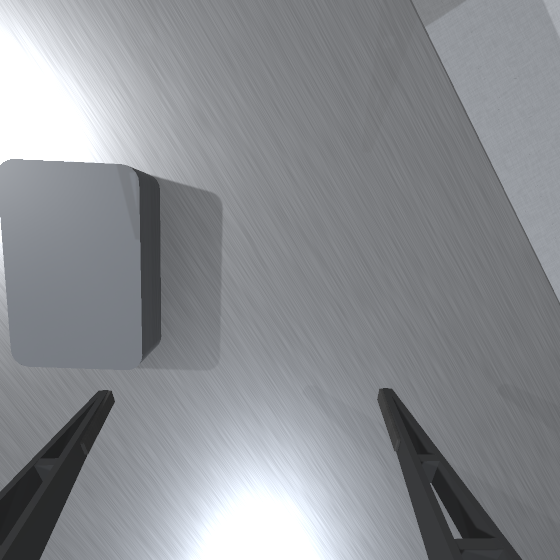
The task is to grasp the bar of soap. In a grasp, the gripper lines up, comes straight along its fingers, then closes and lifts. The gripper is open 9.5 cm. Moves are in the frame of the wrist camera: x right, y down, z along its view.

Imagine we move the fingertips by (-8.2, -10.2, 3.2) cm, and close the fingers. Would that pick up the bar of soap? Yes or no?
No
